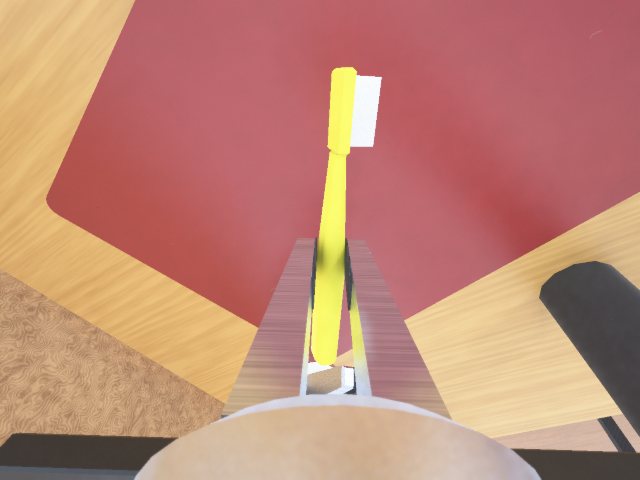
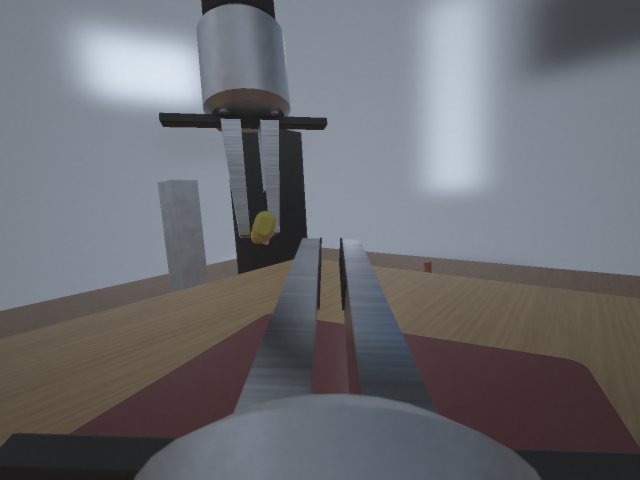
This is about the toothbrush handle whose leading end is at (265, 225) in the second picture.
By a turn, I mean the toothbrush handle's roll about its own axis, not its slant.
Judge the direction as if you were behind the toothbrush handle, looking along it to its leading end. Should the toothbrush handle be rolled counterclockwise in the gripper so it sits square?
no

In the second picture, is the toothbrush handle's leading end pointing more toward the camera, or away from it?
toward

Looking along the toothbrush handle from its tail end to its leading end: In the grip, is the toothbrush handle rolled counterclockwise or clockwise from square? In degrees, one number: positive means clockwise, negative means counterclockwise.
-19
